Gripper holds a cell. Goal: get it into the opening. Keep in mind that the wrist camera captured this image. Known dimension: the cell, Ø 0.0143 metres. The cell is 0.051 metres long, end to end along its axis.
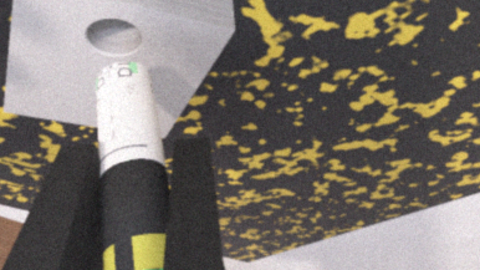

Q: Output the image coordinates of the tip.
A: (124, 79)
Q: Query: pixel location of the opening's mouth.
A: (114, 38)
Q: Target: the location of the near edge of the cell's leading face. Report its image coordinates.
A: (126, 60)
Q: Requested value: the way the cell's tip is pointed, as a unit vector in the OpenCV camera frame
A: [-0.21, -0.70, 0.68]
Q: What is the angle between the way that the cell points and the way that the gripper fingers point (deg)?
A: 17
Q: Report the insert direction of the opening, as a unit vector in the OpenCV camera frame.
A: [-0.03, -0.76, 0.65]
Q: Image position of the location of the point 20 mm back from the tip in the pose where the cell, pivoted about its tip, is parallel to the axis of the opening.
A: (115, 149)
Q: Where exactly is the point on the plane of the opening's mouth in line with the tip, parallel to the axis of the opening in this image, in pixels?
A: (128, 44)
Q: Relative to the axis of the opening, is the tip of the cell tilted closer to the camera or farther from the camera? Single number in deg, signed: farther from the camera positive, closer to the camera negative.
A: +6
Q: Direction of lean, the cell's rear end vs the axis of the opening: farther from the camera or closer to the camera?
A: Closer
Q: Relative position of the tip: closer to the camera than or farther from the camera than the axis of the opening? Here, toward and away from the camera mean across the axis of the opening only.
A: Farther
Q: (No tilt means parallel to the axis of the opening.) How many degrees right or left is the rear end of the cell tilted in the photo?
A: 9° right.
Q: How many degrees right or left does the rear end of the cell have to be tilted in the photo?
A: 9° left.
